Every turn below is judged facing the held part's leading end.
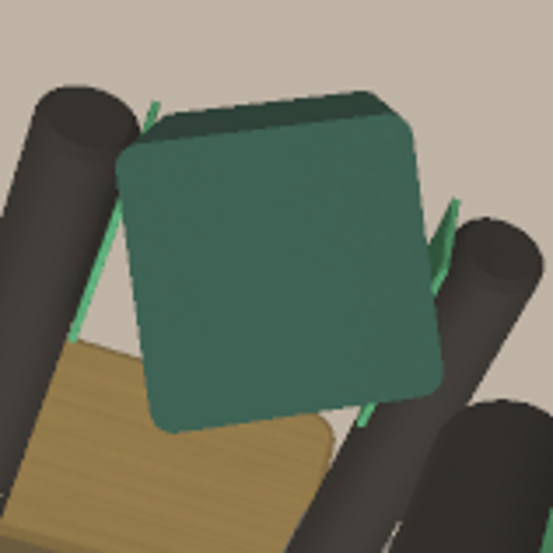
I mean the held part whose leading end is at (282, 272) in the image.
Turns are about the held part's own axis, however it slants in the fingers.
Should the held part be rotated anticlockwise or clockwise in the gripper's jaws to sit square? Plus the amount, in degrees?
26 degrees clockwise
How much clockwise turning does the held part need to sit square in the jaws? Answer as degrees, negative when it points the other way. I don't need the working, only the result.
26
